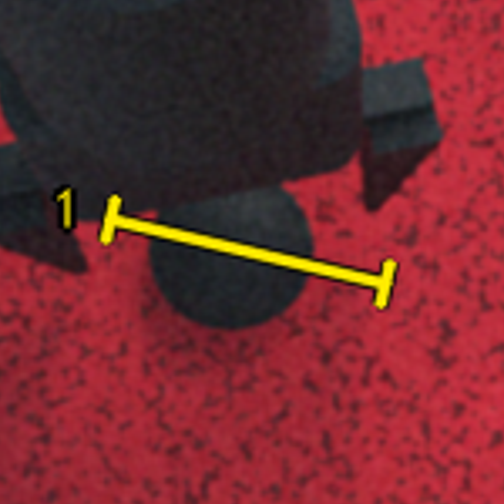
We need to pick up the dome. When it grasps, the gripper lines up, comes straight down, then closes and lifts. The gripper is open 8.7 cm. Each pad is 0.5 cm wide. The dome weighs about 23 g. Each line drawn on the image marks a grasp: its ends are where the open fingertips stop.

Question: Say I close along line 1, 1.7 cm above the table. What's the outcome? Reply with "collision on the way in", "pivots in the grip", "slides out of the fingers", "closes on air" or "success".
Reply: slides out of the fingers
